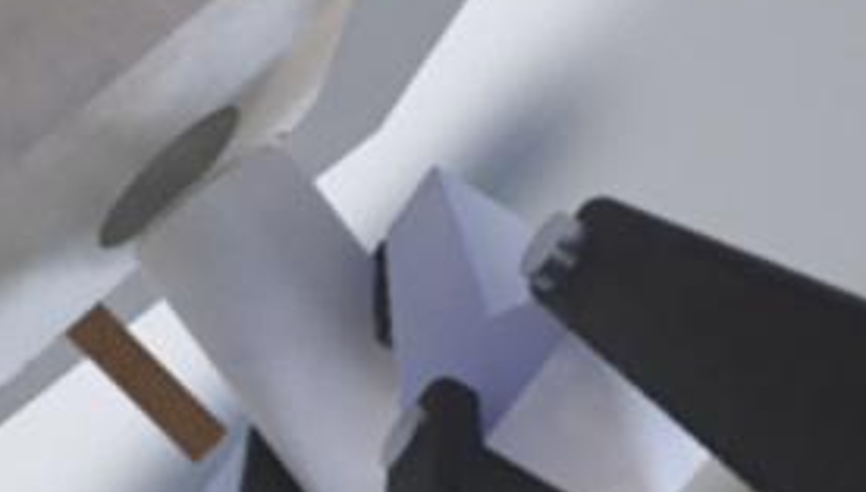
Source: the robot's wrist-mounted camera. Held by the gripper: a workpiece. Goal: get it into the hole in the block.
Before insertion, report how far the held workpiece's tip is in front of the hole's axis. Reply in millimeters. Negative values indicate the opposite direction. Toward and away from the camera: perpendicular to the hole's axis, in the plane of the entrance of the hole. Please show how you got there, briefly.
Tip at [206, 196], hole at [170, 178]
Gap along the axis ≈ 3.6 mm
Pushed straight in, it lands at [180, 172]
Its miss has a component of 3.3 px away from the viewer
Scale that way ≈ 2.48 px/mm
Offset = 3.3 / 2.48 = 1.3 mm
Final answer: -1.3

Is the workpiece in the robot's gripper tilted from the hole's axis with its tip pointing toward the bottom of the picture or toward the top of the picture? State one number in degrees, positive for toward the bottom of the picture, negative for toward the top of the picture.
-9

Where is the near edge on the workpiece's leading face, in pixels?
[193, 184]

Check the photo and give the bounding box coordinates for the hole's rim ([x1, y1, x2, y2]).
[99, 105, 239, 248]

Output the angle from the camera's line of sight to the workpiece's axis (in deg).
79°

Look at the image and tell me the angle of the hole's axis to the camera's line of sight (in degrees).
76°

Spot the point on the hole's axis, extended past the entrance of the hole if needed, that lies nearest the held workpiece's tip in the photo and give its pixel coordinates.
[195, 202]
